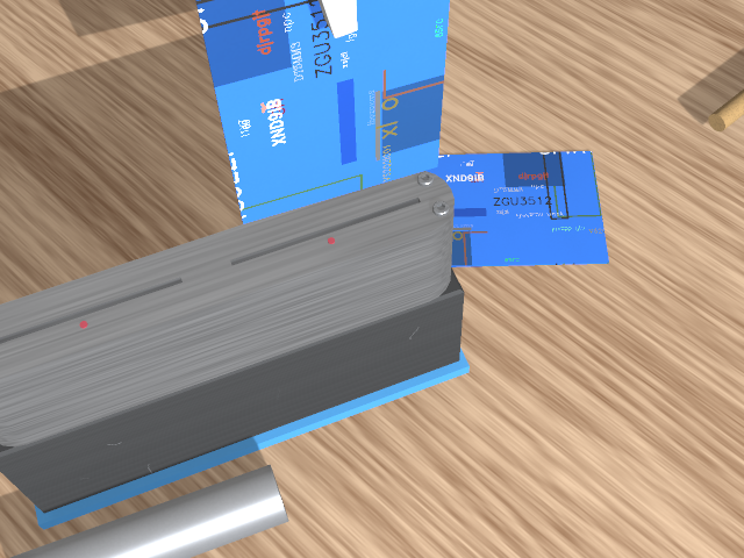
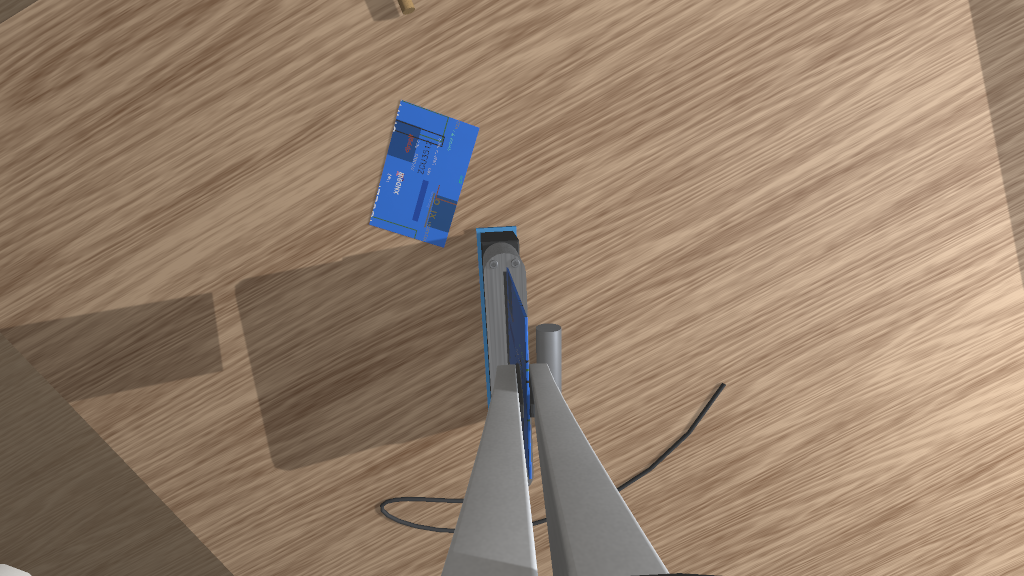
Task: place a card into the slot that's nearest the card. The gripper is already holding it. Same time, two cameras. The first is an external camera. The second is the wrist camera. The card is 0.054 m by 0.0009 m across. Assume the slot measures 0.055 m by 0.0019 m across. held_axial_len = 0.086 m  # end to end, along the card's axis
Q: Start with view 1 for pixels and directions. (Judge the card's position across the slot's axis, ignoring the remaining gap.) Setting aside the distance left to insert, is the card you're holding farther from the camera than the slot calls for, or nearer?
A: Farther
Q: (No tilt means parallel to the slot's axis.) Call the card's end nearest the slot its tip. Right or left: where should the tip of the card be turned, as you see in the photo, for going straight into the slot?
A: right
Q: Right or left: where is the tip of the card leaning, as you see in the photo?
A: left
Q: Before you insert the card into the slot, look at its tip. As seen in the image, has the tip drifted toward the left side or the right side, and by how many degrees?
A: The left side, 2.0 degrees
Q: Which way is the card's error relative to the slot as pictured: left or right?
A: Right
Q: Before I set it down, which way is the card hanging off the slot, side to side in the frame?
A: Right
